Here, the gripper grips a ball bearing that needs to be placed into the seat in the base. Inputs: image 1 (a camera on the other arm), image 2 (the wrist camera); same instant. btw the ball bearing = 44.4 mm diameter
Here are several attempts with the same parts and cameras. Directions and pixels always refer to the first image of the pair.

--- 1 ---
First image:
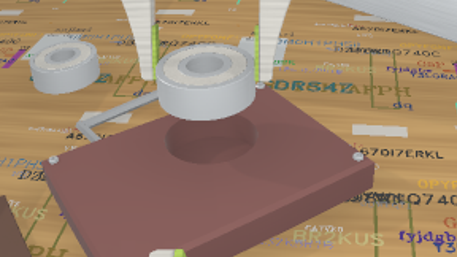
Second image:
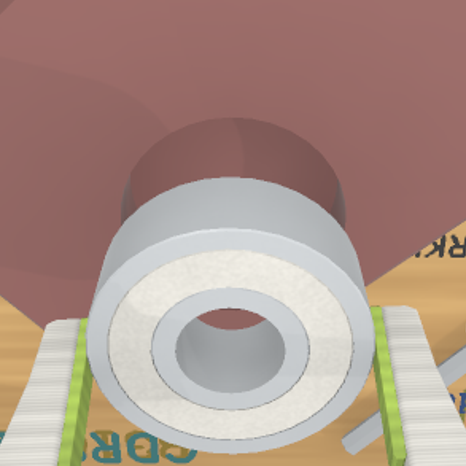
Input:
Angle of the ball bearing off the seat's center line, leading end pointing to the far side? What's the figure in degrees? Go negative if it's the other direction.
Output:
0
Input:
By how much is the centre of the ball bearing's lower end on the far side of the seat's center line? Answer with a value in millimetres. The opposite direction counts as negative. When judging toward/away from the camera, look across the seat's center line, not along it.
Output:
0.0

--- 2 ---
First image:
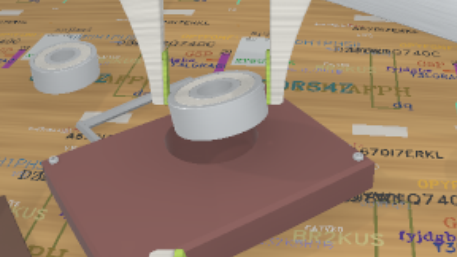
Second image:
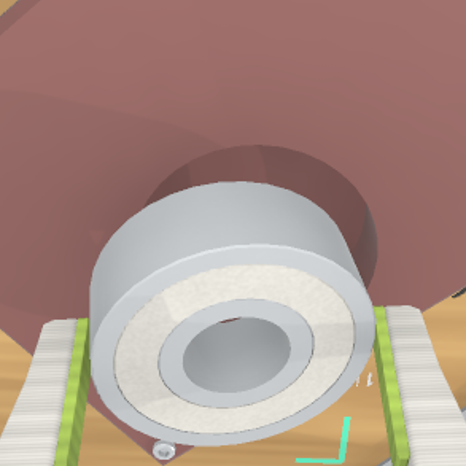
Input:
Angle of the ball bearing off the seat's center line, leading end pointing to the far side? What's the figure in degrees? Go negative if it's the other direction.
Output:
-9
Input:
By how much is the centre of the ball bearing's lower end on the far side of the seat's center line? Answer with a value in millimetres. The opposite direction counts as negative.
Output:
-1.4

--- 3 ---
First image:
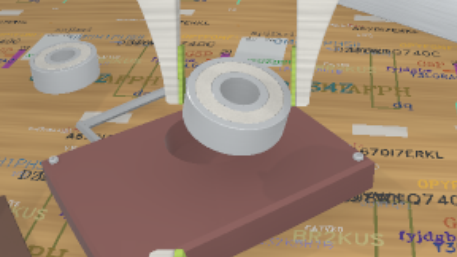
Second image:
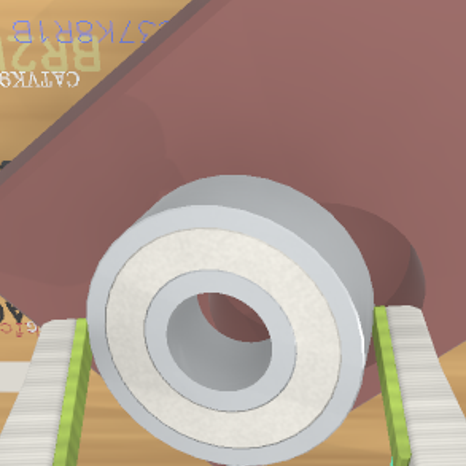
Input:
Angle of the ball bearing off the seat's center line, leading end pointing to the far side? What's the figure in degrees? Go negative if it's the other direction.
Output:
13
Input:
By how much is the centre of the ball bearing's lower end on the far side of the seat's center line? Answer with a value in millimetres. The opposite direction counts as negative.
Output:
-18.7

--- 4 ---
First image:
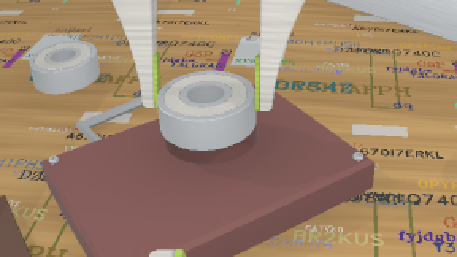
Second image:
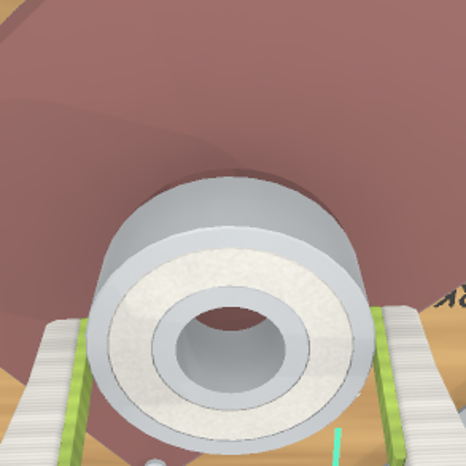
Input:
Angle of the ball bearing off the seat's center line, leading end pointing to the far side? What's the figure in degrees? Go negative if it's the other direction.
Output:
0
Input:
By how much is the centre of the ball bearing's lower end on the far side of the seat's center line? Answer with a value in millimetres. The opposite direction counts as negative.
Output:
-3.8

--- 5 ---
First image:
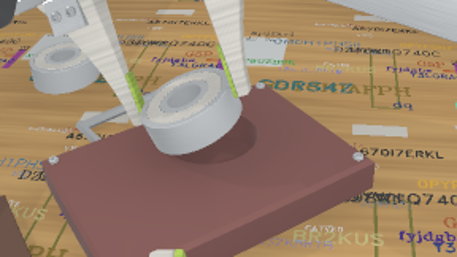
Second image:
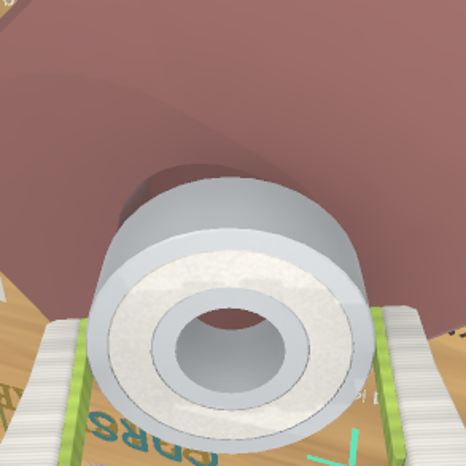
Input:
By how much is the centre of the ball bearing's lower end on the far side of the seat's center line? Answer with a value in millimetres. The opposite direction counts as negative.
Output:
-2.4
